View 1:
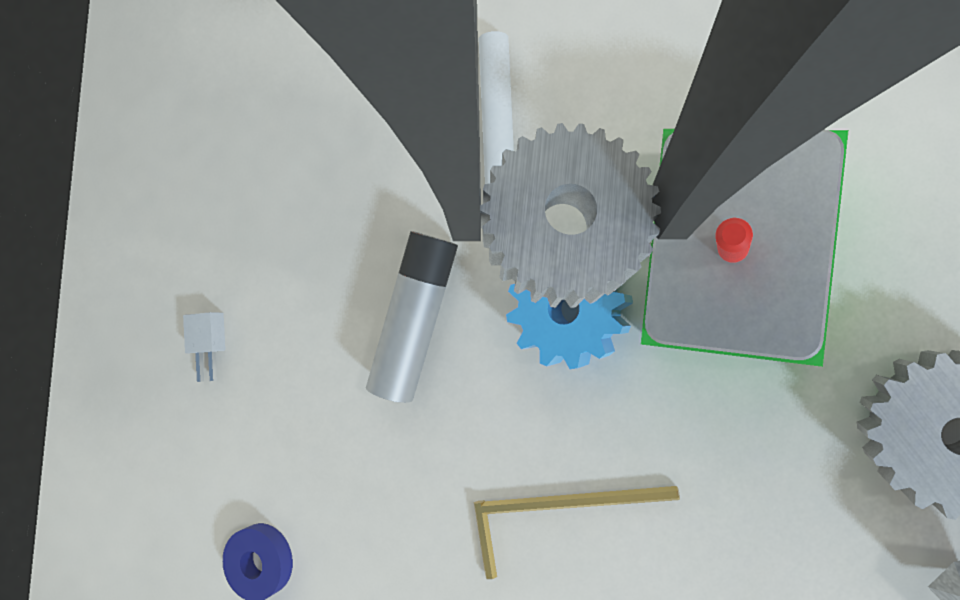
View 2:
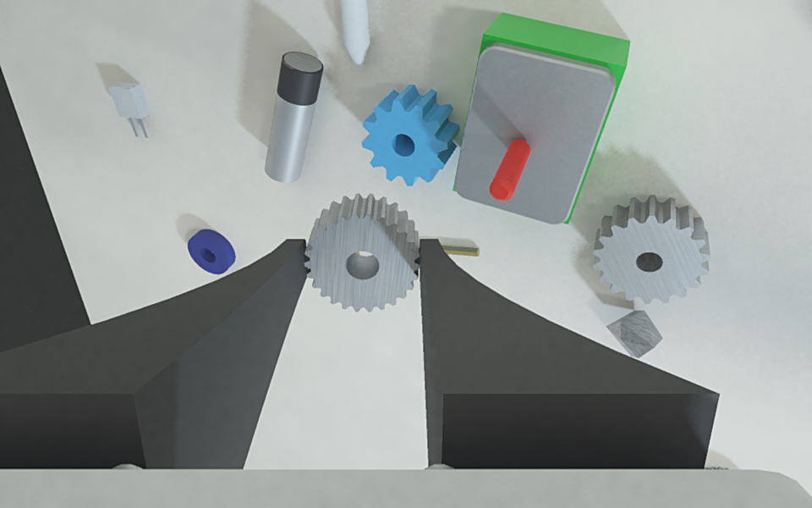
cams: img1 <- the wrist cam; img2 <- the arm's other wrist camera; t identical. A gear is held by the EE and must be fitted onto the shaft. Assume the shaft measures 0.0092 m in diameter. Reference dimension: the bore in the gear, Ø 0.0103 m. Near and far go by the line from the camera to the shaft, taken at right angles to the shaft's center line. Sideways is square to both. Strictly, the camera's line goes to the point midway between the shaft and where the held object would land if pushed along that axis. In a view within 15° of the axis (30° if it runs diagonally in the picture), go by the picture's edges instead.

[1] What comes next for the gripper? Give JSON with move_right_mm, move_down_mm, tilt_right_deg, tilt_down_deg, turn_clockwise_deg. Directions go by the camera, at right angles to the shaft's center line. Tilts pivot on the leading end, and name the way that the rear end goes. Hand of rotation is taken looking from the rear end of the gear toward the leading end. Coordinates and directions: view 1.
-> {"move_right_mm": 35.0, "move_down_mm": -1.9, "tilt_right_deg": -20, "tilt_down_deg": 7, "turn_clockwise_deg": 0}
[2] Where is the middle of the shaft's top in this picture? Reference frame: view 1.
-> x=734, y=234
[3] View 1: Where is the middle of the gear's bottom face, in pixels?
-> x=562, y=226
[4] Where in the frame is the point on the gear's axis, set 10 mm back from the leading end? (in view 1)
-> x=568, y=214
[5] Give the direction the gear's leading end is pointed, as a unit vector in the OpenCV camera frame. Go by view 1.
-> [0.01, 0.14, 0.99]
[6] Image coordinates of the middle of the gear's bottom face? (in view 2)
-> x=365, y=242
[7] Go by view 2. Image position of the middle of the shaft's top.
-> x=500, y=192
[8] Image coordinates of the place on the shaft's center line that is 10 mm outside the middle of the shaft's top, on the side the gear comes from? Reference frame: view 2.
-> x=494, y=206
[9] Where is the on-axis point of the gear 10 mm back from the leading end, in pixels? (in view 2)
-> x=363, y=258
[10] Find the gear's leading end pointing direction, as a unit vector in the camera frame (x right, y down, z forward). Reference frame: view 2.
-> [0.00, -0.52, 0.86]
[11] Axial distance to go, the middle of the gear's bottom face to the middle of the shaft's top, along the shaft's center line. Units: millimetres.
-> 43.4 mm
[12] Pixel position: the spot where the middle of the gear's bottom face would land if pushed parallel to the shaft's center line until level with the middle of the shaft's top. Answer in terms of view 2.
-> x=410, y=179
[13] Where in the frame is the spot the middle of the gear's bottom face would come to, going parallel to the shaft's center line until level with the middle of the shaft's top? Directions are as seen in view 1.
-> x=599, y=246
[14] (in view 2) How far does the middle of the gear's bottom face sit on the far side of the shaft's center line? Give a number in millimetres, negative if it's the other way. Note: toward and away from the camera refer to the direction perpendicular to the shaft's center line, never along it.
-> 15.2
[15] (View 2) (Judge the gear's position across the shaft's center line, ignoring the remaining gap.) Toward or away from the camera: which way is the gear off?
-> Away from the camera
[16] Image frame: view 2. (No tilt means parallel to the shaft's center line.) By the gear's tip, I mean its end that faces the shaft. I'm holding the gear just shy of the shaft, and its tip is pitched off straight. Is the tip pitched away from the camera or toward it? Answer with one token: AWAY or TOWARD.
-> AWAY
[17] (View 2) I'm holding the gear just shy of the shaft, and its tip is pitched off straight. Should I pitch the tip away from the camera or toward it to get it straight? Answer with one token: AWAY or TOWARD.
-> TOWARD
